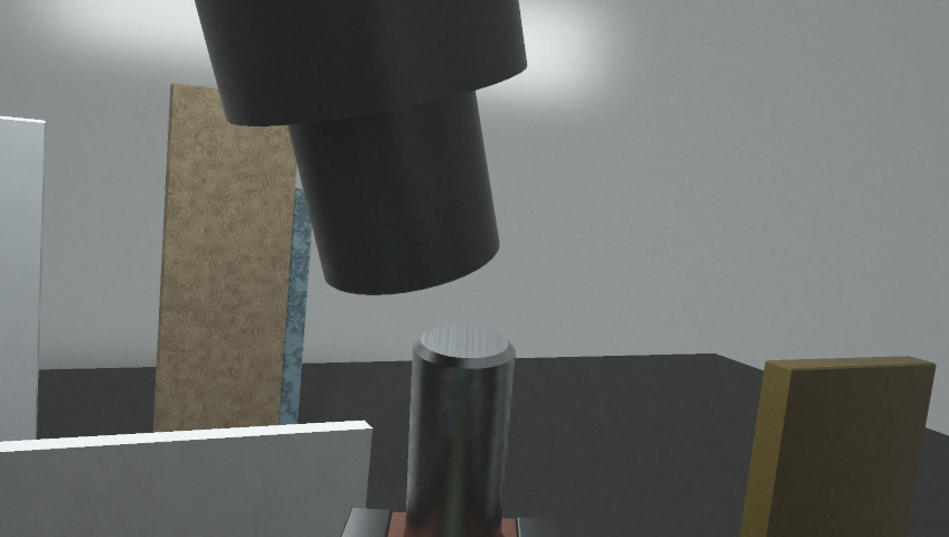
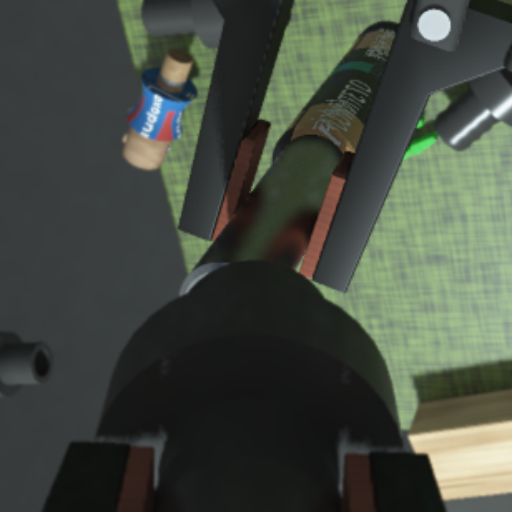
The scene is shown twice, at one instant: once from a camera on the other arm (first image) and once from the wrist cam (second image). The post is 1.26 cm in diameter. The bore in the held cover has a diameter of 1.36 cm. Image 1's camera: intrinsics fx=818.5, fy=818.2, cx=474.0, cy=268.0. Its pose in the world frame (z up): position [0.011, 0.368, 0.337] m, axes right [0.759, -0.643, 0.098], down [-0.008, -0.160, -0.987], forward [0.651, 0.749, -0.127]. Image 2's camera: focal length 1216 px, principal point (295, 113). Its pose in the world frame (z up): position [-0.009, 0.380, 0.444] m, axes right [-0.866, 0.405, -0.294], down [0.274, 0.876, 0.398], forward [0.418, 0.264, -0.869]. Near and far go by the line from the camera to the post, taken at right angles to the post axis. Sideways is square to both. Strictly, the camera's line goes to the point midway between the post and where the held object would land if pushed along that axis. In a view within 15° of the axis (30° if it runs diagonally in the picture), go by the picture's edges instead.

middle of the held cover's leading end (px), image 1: (412, 259)
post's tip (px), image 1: (464, 340)
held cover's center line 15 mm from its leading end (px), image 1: (386, 128)
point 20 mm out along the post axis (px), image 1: (474, 178)
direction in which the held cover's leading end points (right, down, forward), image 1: [0.16, 0.92, 0.35]
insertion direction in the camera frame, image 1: [-0.06, 0.96, 0.29]
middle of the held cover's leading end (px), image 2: (254, 333)
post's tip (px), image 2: (221, 308)
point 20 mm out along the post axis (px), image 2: (176, 378)
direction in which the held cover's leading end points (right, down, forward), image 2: [-0.01, -0.27, 0.96]
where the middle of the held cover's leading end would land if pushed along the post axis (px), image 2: (275, 297)
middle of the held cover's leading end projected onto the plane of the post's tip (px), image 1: (408, 351)
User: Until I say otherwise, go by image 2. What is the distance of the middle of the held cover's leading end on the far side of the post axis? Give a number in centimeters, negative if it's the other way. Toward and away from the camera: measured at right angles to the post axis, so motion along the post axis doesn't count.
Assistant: -0.57
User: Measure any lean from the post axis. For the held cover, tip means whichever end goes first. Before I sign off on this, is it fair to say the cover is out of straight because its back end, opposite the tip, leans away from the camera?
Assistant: No
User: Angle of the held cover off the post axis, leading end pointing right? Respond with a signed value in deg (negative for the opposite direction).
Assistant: -11
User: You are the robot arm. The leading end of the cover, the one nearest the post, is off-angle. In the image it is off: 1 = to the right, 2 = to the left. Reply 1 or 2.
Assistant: 2
